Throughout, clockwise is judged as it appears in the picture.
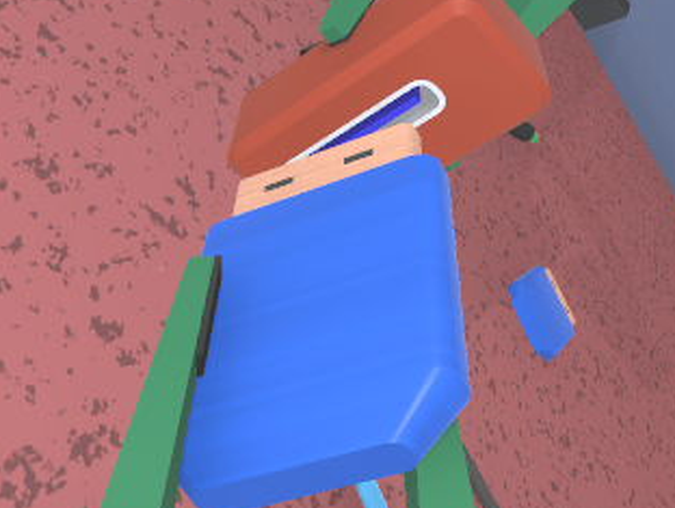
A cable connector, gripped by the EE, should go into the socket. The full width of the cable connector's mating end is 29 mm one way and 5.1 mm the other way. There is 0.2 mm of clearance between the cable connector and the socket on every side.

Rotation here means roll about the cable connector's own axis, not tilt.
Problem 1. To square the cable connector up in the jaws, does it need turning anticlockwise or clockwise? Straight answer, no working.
Clockwise

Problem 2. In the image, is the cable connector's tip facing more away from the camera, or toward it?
Away

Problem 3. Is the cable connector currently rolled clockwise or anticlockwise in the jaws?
Anticlockwise
